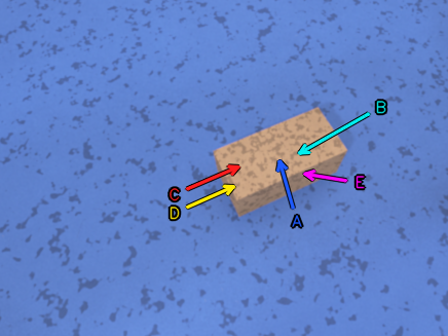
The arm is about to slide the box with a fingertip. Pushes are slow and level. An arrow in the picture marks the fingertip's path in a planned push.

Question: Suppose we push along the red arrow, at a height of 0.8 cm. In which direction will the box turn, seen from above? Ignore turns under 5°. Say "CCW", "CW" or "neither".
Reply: CW
